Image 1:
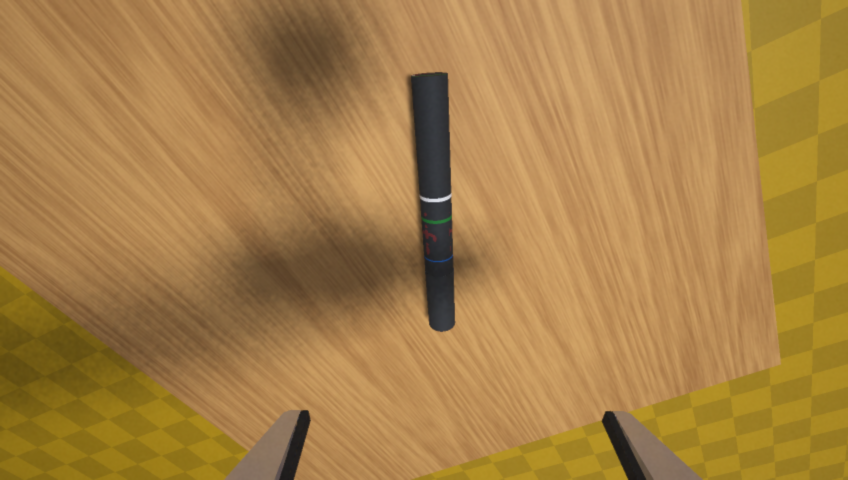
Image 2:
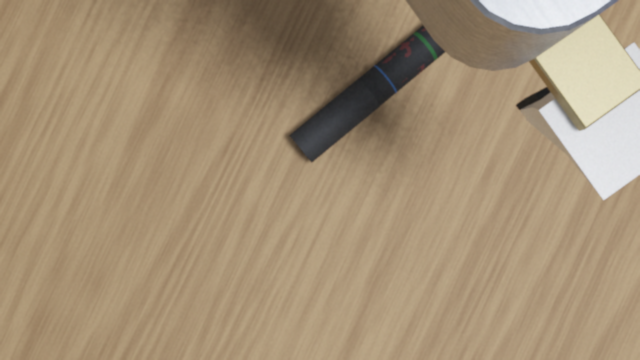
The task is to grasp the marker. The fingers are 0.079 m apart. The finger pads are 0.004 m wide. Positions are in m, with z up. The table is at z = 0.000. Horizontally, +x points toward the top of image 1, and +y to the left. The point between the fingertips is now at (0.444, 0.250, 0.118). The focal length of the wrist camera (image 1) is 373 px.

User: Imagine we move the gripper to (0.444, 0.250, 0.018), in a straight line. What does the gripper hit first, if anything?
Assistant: Nothing

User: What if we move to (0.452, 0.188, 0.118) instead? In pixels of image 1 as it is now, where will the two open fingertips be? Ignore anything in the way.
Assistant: (545, 394) and (847, 395)

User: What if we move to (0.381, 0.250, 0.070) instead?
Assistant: (357, 408) and (527, 408)

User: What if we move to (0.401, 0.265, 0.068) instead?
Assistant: (320, 376) and (499, 376)

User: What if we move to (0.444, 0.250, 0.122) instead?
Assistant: (306, 427) and (608, 428)
